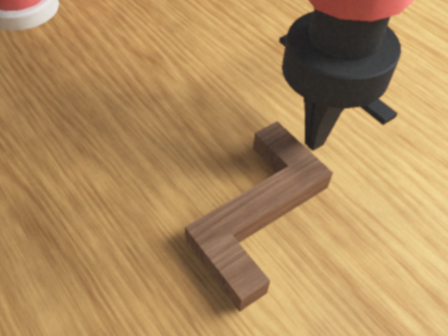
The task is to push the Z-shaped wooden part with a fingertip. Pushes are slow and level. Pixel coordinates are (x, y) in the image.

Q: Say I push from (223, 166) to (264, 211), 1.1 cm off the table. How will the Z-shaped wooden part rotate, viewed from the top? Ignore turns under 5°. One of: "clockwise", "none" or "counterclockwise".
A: none
